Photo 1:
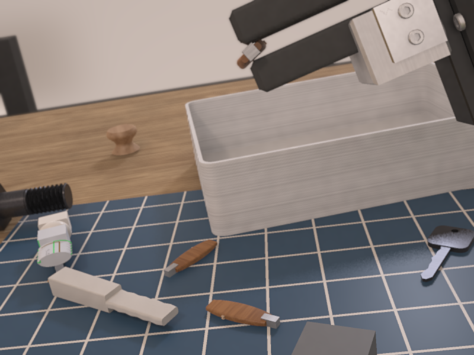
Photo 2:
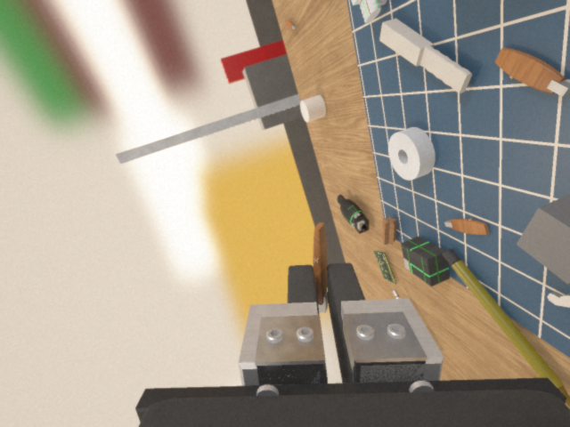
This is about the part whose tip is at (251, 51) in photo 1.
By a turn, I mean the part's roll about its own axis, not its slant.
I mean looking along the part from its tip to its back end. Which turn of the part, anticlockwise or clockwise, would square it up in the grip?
clockwise
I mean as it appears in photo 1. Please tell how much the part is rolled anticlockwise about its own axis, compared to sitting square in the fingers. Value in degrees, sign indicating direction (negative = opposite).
20
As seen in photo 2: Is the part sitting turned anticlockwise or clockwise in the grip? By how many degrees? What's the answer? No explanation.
clockwise, 20°
